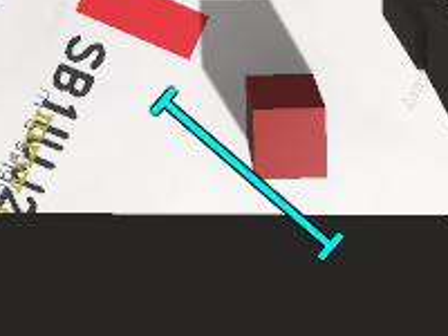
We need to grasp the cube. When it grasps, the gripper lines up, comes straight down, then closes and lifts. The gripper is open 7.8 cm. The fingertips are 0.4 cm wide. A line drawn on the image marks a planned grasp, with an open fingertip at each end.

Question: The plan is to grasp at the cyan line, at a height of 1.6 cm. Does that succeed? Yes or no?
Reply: No
